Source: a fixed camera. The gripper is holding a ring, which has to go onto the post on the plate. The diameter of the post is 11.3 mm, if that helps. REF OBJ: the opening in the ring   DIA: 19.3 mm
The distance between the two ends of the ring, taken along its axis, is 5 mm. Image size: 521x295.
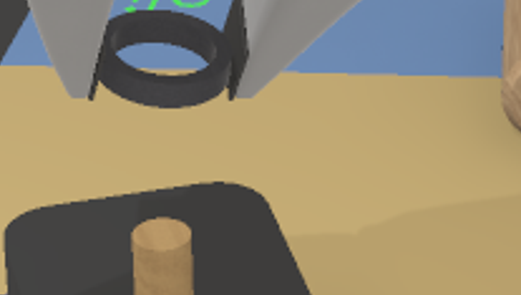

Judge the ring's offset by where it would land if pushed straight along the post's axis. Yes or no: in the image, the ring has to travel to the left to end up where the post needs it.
Yes
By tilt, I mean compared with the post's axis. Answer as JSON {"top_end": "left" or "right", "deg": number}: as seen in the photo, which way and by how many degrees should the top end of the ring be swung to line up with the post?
{"top_end": "left", "deg": 8}
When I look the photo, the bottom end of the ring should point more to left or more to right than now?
right
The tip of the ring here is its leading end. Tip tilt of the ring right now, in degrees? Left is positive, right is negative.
+8°
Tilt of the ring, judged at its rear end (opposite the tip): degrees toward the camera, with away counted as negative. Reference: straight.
3°
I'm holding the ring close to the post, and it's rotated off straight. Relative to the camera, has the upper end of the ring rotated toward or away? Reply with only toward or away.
toward
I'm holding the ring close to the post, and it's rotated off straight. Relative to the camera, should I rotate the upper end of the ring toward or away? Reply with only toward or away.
away
